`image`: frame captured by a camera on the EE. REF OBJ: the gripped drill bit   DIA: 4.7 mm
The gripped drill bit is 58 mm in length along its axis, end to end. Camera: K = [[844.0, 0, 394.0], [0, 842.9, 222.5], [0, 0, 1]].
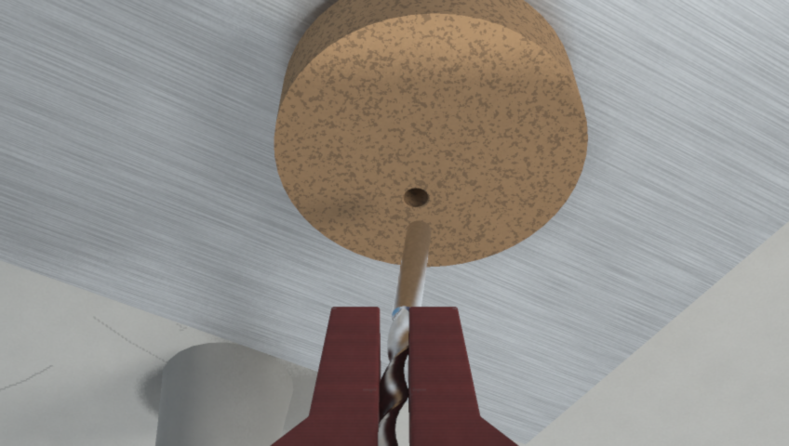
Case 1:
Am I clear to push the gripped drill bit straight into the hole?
No. Tilt the gripped drill bit's back end 6° to the right and 7° away from the viewer, pivoting on its leading end. Then guide it straight in.
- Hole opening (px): (415, 198)
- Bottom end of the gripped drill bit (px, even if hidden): (419, 229)
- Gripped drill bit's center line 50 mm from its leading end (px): (388, 427)
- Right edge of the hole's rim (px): (428, 198)
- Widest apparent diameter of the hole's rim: 25 px
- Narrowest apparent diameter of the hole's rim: 19 px
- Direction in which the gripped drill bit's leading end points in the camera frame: [0.11, -0.56, 0.82]
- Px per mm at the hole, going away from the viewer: 3.8
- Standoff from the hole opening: 10 mm
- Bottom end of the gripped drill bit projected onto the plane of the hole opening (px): (418, 196)
